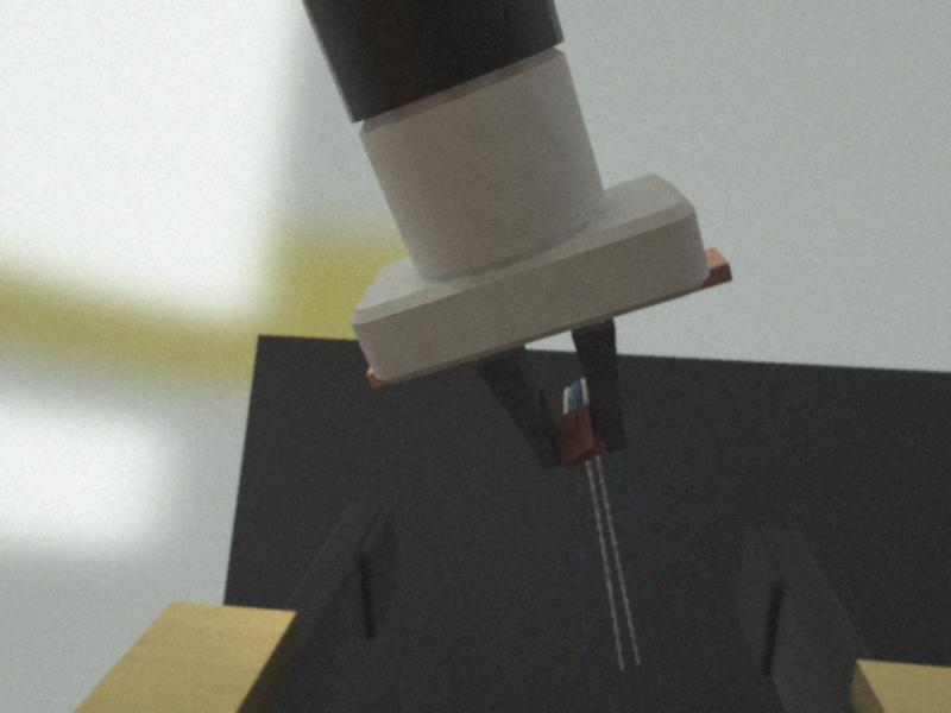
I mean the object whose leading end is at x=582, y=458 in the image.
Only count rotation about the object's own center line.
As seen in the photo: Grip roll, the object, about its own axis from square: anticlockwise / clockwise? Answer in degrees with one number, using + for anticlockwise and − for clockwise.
29.0

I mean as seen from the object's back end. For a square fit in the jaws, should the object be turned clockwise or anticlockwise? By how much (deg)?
anticlockwise, 29.0 degrees
